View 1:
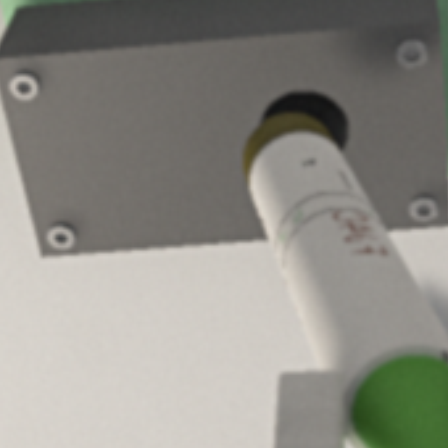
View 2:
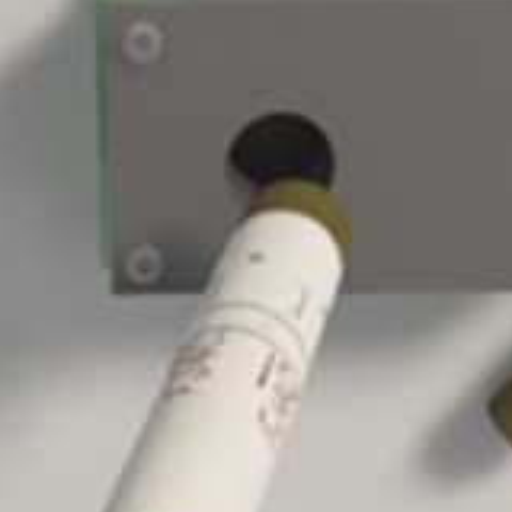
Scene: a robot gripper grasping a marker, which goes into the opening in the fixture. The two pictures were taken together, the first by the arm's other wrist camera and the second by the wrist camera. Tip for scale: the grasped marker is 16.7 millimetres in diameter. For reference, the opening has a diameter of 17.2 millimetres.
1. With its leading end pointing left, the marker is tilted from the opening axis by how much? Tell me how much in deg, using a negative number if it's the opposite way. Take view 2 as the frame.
-14

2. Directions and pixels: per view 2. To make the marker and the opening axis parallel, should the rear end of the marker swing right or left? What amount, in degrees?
14° right

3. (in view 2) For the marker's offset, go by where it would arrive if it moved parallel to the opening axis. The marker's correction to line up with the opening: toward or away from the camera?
Toward

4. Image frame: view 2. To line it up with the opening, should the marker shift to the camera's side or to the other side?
the camera's side
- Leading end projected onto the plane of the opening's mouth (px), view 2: (292, 198)

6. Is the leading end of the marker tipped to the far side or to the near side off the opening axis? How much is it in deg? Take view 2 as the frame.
7° to the near side

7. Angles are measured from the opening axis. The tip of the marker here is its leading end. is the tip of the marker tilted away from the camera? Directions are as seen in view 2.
no

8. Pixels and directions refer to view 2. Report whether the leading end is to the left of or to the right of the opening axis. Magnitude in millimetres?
1.1 mm right
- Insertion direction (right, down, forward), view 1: [0.02, -0.52, 0.85]
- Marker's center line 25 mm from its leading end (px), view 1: (313, 209)
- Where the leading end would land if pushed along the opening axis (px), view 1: (291, 108)
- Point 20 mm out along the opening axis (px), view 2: (285, 204)
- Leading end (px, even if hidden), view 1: (287, 156)
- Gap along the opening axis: 17.1 mm
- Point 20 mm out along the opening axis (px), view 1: (301, 186)
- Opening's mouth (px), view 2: (280, 168)
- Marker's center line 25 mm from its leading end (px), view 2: (263, 311)
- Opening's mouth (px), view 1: (304, 130)
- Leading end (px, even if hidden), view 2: (297, 230)
